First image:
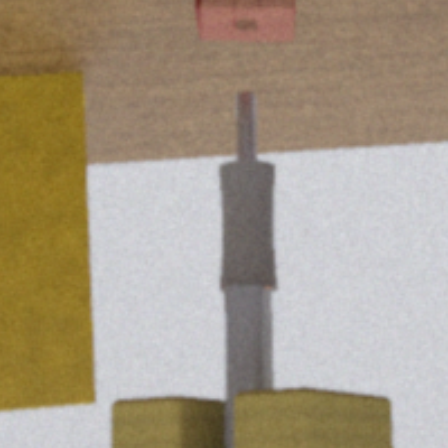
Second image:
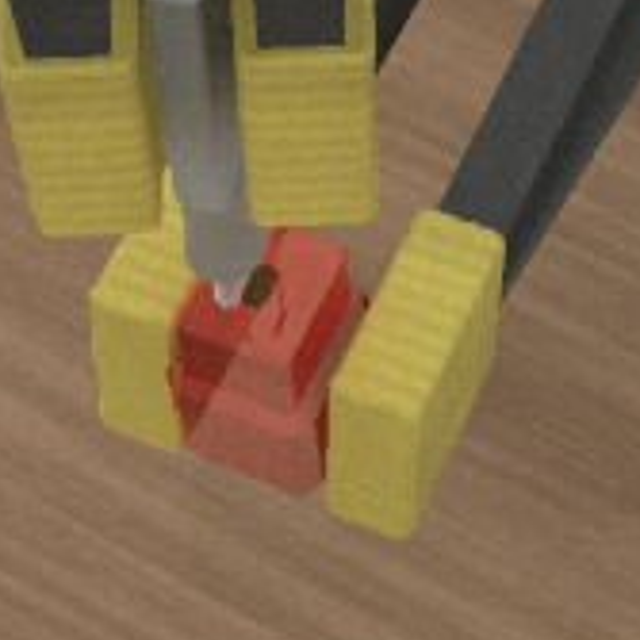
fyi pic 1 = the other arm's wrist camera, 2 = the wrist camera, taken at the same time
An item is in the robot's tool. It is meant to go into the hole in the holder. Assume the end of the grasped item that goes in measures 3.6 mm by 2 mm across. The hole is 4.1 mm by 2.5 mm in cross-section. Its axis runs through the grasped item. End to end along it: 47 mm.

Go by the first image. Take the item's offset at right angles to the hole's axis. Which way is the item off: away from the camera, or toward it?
away
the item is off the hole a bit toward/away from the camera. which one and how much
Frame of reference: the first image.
away, 4 mm
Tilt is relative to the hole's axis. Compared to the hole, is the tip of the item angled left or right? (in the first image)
Left.
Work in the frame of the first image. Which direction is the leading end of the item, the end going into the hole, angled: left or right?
left
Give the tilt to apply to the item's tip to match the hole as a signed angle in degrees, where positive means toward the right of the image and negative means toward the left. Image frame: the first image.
+2°
